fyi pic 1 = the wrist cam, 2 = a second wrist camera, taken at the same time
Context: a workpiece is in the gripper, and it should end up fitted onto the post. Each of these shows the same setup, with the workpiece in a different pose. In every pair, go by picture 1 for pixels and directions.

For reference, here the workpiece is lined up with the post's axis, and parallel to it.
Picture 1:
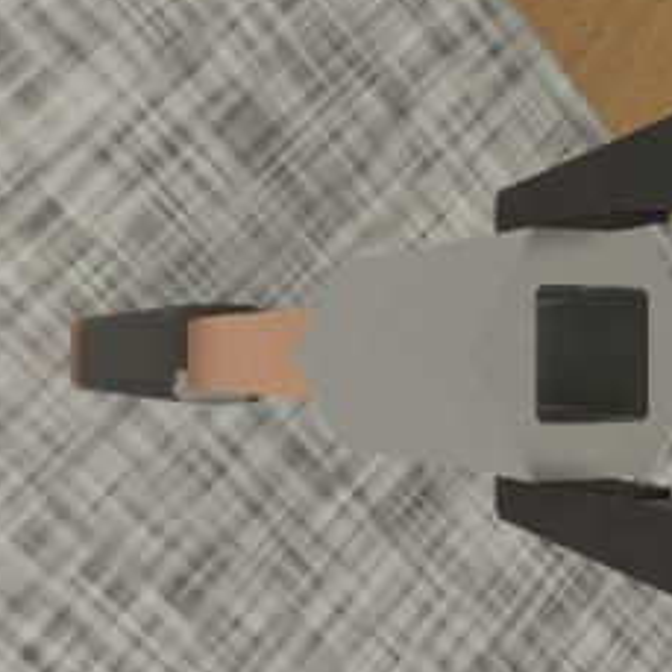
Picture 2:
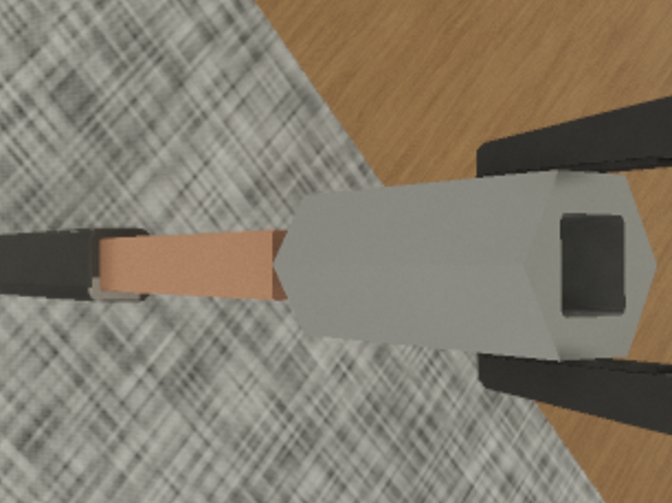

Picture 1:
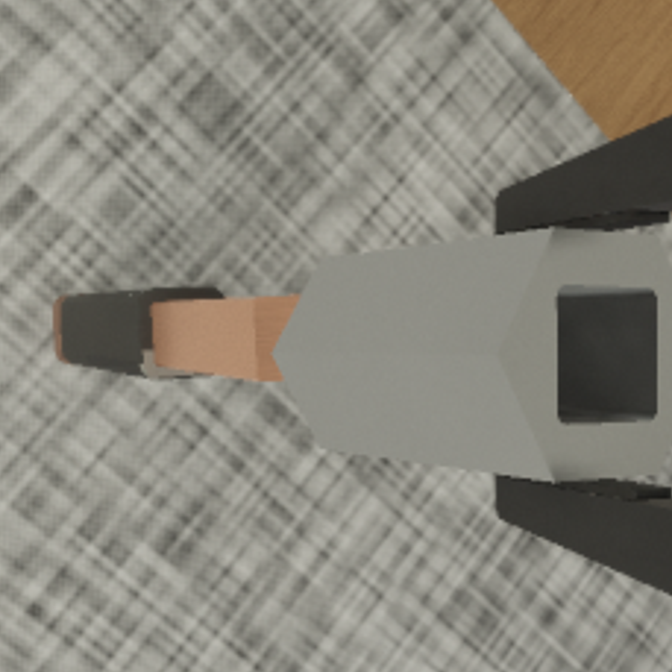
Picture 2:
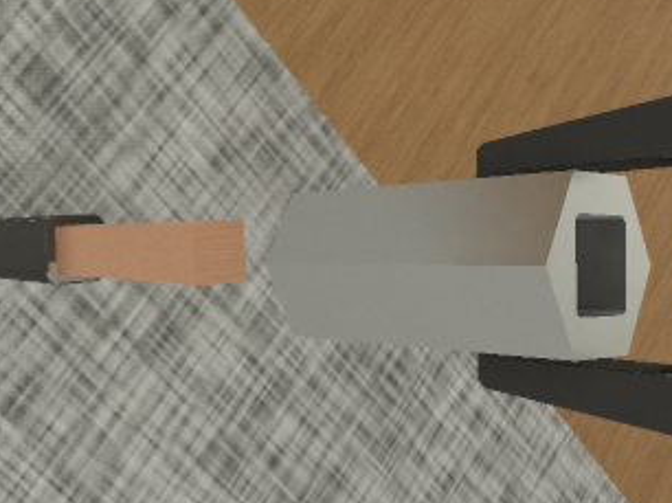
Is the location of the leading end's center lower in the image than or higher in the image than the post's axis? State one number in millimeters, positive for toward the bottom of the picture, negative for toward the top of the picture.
1.7

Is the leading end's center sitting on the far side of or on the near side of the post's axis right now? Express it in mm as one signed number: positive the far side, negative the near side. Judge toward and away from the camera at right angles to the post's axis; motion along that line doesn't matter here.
-1.7

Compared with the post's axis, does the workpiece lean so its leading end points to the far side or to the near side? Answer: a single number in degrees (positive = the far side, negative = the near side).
-7

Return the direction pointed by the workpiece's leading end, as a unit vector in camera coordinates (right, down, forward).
[-0.53, 0.01, 0.85]

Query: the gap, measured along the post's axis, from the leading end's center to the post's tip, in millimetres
28.8

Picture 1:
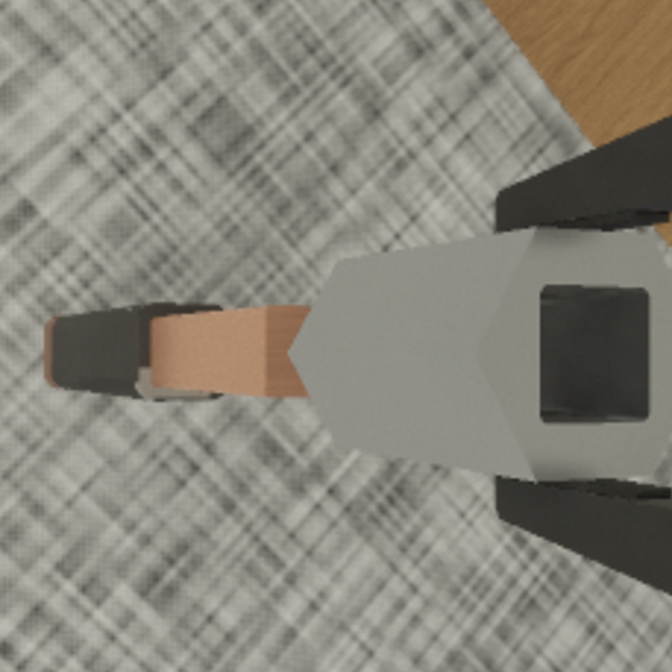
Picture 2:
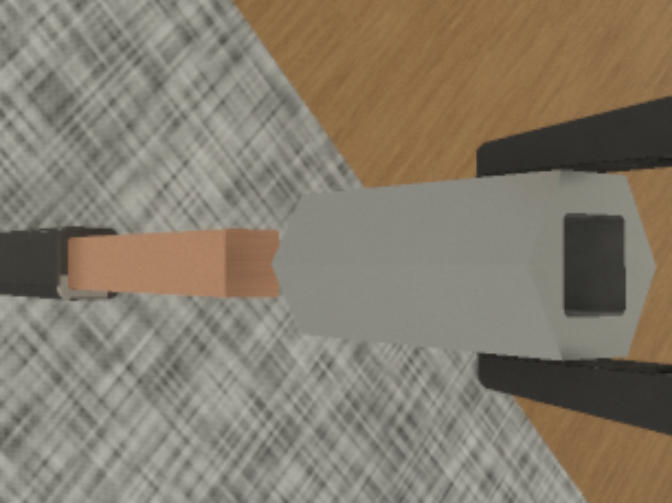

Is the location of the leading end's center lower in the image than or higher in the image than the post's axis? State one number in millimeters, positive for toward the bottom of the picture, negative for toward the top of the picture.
0.3

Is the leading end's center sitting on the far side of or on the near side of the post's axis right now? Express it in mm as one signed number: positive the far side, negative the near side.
4.6

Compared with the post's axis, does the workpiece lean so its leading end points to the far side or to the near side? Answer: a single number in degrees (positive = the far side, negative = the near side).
-1

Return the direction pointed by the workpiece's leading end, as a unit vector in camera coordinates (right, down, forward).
[-0.44, 0.02, 0.90]

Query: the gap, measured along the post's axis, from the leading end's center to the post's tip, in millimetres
14.5

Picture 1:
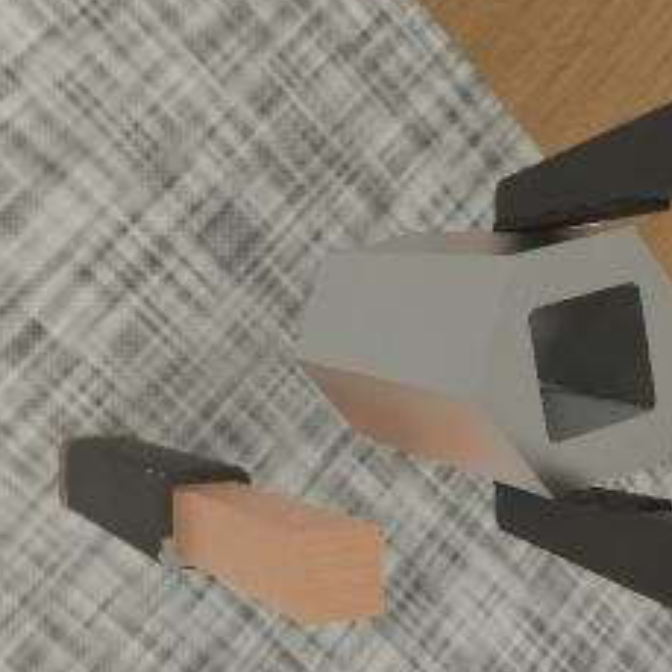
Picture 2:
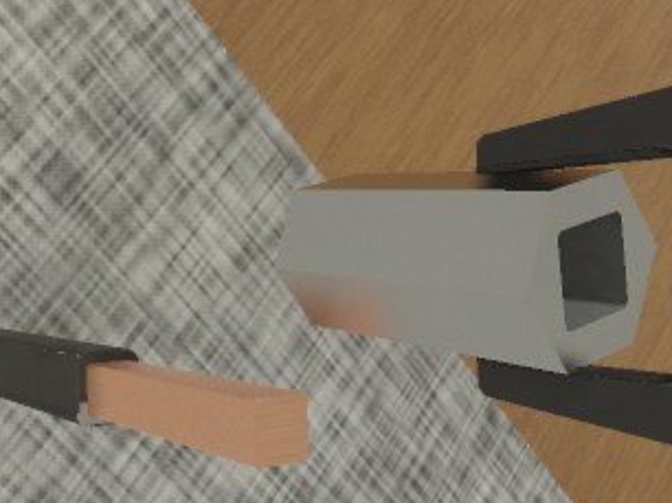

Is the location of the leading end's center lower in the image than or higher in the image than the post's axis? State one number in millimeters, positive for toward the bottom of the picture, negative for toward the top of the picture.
-32.5

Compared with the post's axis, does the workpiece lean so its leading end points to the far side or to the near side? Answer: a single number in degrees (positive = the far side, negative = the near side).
-1

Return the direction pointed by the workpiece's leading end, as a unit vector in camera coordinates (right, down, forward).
[-0.43, -0.06, 0.90]

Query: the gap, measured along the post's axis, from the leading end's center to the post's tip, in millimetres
11.1

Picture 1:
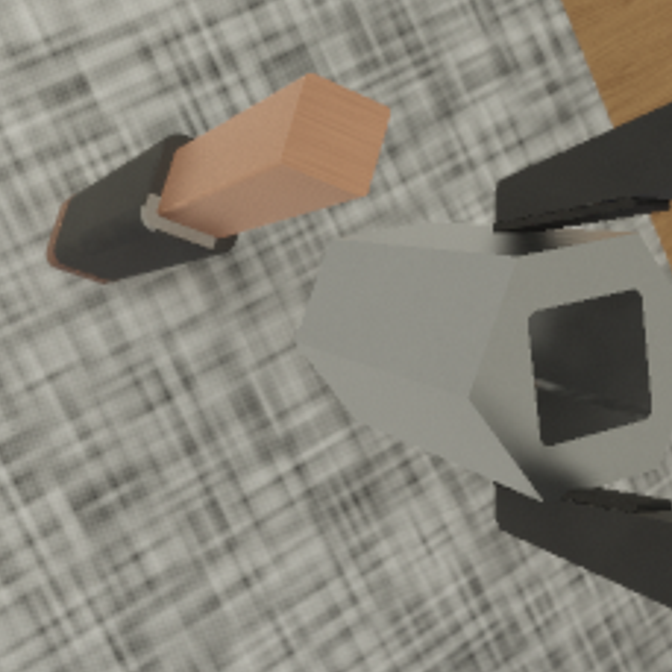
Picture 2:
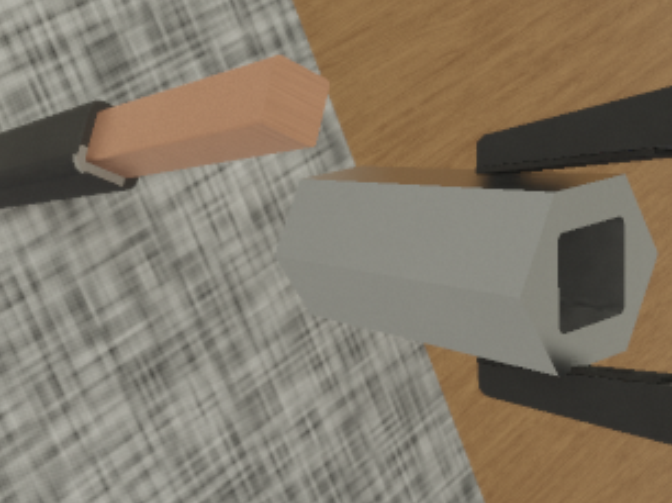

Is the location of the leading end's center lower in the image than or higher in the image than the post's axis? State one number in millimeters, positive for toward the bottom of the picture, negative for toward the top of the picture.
24.8

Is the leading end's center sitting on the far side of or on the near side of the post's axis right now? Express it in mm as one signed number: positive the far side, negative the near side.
0.6

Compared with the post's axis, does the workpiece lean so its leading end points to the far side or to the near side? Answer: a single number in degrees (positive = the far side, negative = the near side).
2

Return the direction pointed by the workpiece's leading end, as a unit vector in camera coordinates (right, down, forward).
[-0.41, -0.11, 0.91]

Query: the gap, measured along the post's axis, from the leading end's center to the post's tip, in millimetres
1.8
